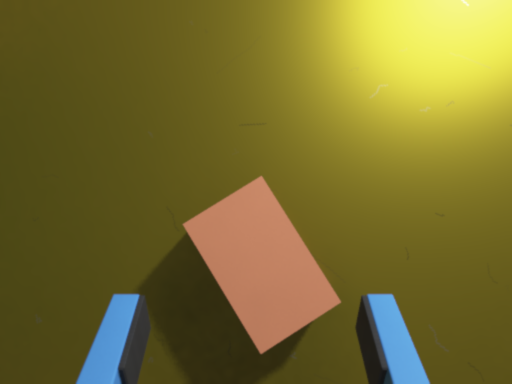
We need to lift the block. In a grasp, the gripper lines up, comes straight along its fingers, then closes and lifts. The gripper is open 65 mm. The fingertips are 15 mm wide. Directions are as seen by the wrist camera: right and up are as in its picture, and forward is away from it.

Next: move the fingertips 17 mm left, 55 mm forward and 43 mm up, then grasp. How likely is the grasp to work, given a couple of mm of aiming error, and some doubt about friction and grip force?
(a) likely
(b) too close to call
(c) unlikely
c

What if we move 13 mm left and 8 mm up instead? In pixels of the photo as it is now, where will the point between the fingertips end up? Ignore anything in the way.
(210, 285)

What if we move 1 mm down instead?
(253, 314)
